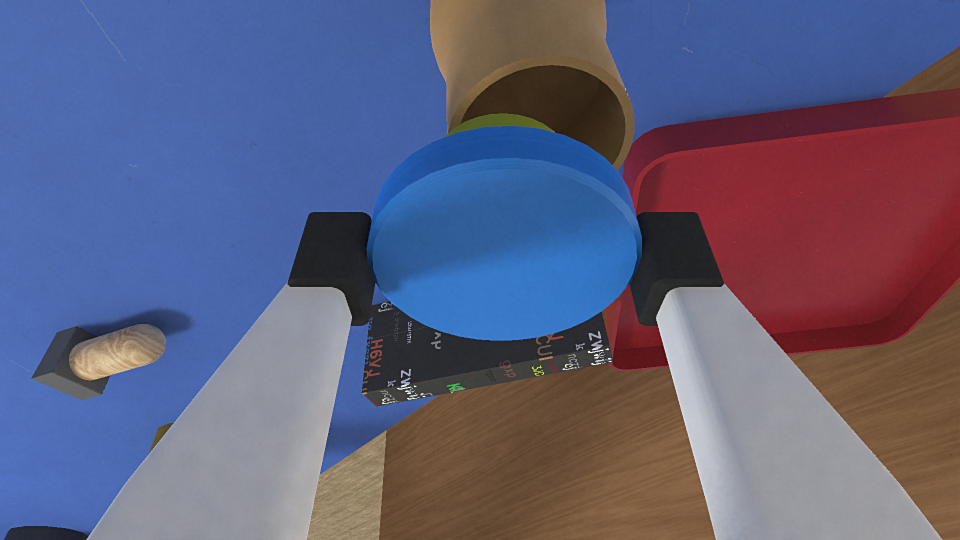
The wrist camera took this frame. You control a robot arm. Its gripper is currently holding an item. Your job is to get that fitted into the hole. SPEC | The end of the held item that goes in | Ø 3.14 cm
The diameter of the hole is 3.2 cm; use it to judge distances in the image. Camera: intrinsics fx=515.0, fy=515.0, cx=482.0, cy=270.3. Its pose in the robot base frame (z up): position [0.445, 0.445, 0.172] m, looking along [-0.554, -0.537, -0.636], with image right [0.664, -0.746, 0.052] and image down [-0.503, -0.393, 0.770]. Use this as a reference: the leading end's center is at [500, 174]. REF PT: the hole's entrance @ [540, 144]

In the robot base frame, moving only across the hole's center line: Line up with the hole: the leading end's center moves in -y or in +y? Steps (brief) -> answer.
Move right ≈ 8.4 mm, along [0.79, -0.62, 0.00]
Move away from the camera ≈ -2.5 mm, along [-0.62, -0.79, 0.00]
y: 8.4 × -0.62 + -2.5 × -0.79 = -3.2 mm
Answer: -y

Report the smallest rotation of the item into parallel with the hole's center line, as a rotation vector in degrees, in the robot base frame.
[2, 2, 0]

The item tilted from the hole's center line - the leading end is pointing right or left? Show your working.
Leading end at [500, 174]
20 mm back along its center line: [503, 253]
If it were straight, that would be at [509, 253]
The difference has a component of 6.2 px left
At about 6.01 px/mm, that's 6.2 / 6.01 = 1.0 mm
Its rear end leans asin(1.0 / 20) = 3° that way, so its leading end points right
Answer: Right

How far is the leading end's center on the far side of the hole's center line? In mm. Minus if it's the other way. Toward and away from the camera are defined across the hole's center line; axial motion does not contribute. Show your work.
Leading end at [500, 174], hole at [540, 144]
Gap along the axis ≈ 3.7 mm
Pushed straight in, it lands at [499, 162]
Its miss has a component of 10.6 px away from the camera
Scale that way ≈ 4.16 px/mm
Offset = 10.6 / 4.16 = 2.5 mm
Answer: 2.5

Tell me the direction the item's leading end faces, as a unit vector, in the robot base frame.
[0.03, -0.04, -1.00]
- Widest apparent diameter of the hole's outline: 172 px
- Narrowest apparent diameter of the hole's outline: 137 px
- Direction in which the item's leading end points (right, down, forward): [0.00, -0.77, 0.64]
